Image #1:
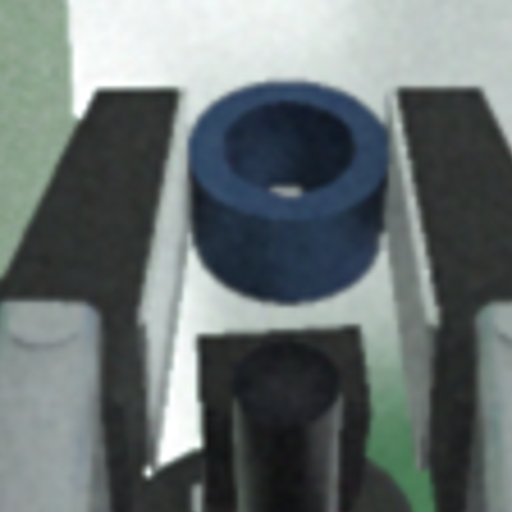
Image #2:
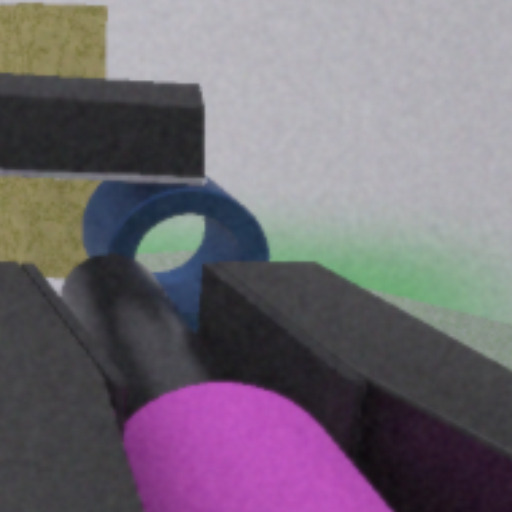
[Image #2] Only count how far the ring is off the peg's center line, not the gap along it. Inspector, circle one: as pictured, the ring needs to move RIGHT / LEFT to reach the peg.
Left

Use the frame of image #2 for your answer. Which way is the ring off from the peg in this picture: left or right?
right

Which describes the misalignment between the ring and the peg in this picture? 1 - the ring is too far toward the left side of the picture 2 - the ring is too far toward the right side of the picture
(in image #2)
2

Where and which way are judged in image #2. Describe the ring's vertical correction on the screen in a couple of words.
Move it down

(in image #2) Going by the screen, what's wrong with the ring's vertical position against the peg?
It's high

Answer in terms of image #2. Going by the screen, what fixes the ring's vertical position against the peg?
Bring it lower

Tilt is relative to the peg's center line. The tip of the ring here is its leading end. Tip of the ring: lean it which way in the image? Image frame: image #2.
Left

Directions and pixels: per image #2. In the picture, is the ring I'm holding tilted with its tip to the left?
No

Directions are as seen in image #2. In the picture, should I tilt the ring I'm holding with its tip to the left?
Yes
